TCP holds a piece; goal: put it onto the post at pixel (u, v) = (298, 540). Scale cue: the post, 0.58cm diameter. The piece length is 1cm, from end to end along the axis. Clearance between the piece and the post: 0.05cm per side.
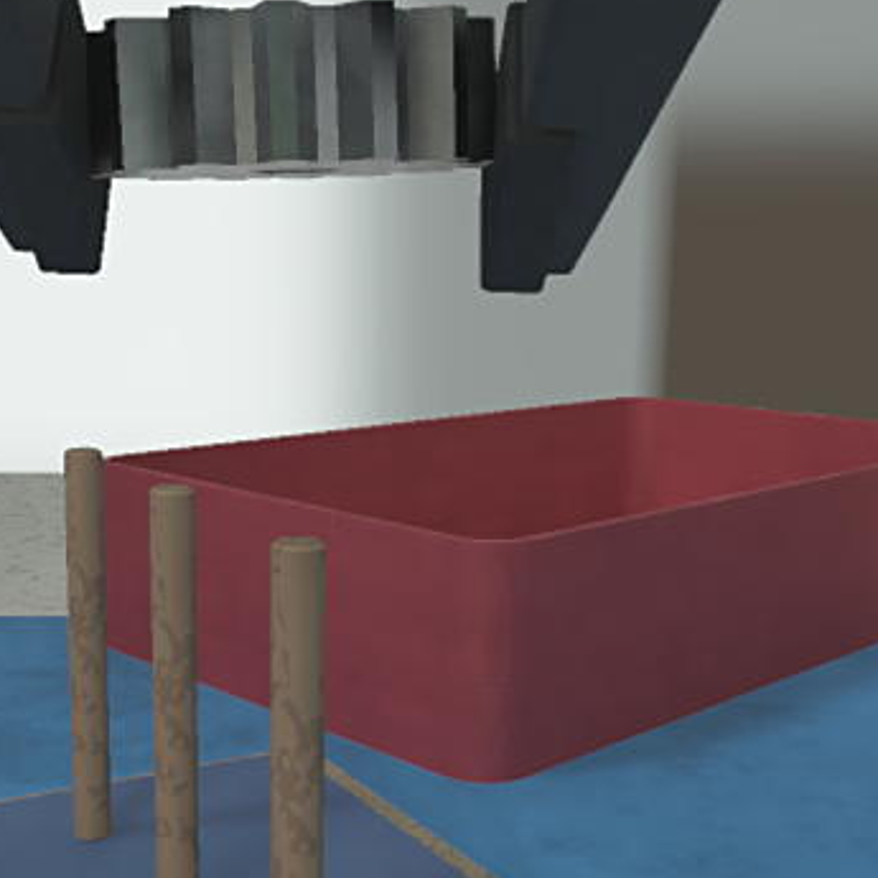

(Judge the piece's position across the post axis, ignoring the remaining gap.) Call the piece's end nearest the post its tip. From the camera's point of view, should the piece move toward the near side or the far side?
Toward the far side.

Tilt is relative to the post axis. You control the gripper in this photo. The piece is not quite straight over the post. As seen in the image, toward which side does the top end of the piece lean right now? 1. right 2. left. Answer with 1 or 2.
2

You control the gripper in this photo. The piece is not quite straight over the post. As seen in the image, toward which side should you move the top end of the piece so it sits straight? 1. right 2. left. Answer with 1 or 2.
1
